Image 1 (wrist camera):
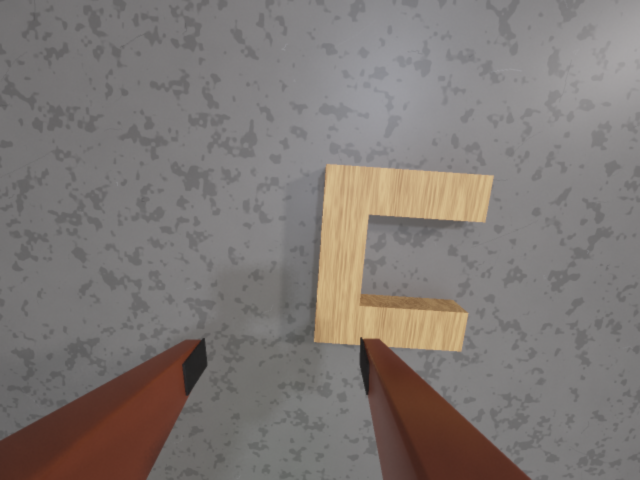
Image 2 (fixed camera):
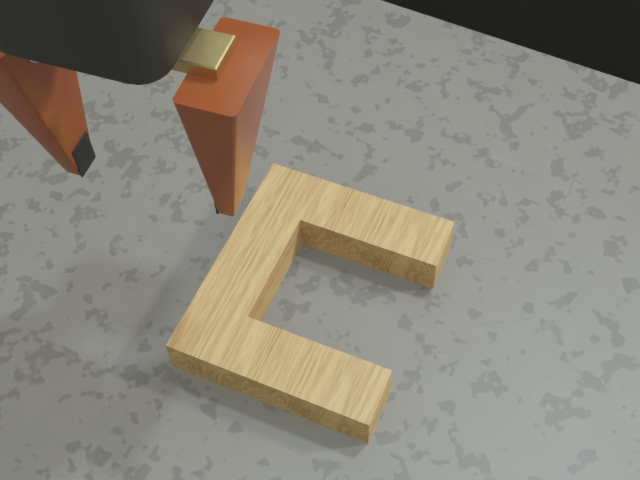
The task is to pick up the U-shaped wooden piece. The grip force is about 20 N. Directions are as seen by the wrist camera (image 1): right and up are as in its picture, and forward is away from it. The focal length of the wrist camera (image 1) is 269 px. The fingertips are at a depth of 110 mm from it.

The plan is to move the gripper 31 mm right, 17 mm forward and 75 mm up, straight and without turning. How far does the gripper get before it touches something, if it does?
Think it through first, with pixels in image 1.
Path of the gripper's tip: (282, 351) to (353, 179)
Height above the table: 93 mm to 62 mm
Nothing is in the way.
Answer: All the way
